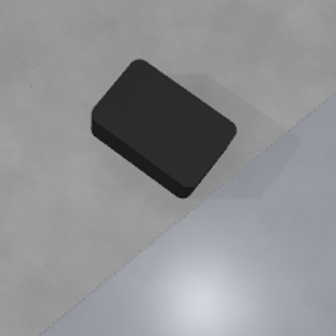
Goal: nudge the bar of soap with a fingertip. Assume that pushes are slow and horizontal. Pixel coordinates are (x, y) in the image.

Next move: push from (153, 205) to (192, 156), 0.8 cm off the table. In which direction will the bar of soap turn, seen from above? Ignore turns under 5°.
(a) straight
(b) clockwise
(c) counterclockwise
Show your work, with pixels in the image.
In the image, it goes mostly up.
The center of mass is at (161, 129).
The push's line passes right of the center of mass.
Pushing up, right of the center of mass, turns it counterclockwise.
Answer: c
